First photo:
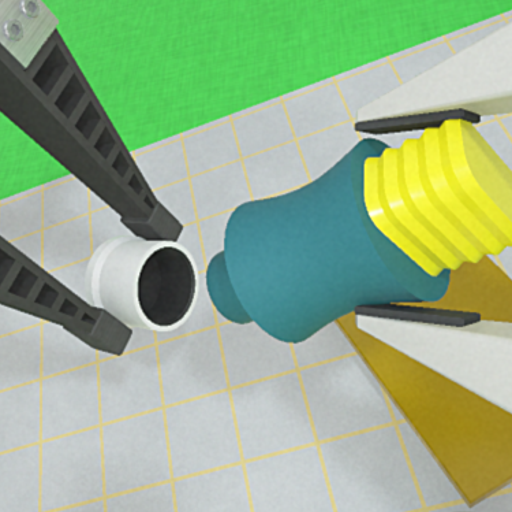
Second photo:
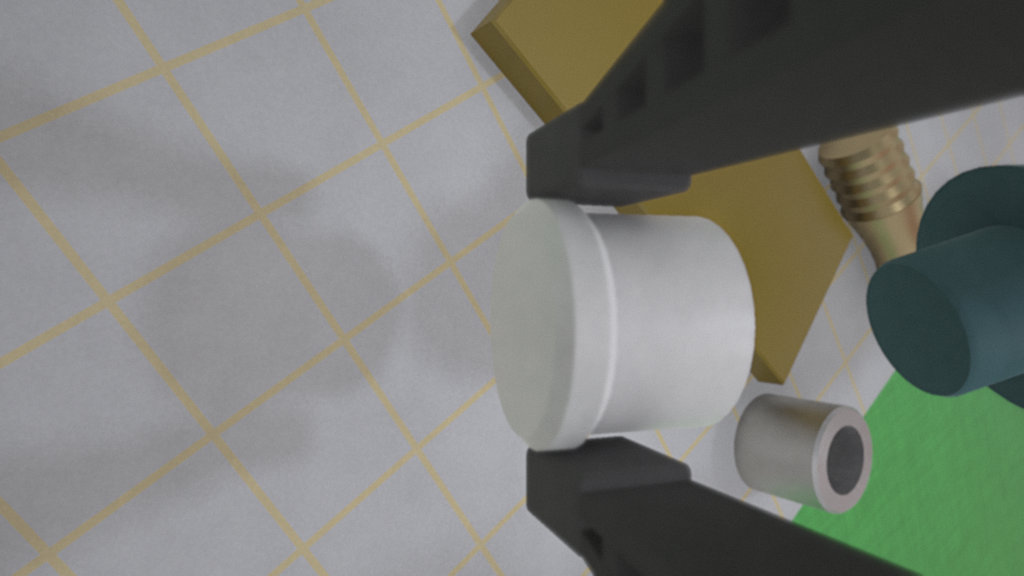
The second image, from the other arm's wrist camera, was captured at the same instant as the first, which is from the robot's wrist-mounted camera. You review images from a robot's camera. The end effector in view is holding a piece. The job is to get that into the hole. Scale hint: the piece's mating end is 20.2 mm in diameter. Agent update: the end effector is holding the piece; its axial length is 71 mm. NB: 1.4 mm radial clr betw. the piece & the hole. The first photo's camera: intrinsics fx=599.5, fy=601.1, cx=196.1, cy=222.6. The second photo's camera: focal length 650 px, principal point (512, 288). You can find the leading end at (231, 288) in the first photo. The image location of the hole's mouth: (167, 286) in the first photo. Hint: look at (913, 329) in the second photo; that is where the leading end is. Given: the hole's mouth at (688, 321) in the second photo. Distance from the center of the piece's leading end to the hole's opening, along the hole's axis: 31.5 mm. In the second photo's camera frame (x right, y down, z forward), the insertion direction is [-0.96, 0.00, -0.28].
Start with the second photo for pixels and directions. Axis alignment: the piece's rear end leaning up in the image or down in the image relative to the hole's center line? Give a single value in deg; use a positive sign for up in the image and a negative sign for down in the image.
+17

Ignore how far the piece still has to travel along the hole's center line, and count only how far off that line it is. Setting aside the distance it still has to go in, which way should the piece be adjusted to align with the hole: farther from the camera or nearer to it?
Farther

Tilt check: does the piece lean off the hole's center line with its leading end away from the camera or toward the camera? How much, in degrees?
13 degrees away

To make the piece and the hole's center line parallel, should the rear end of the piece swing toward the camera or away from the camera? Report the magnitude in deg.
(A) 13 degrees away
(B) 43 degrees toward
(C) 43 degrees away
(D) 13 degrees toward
A

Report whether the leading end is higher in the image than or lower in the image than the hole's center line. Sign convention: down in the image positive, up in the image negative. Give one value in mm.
+2

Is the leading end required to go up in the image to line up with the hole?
yes

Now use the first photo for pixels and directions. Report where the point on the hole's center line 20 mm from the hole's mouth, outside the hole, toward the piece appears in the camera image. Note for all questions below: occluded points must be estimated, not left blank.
(214, 291)

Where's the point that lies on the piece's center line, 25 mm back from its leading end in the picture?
(305, 257)

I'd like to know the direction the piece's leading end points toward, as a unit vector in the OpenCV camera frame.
[-0.67, 0.36, 0.64]

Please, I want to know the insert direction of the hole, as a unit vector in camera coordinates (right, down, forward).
[-0.71, 0.00, 0.70]

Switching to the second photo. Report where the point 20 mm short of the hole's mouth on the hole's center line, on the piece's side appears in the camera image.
(812, 319)

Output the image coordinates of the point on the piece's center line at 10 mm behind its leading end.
(977, 307)

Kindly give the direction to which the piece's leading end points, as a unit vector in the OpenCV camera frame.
[-0.95, 0.31, -0.07]

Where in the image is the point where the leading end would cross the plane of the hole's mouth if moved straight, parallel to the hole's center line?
(714, 334)

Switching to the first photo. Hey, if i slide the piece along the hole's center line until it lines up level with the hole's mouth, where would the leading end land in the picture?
(153, 280)
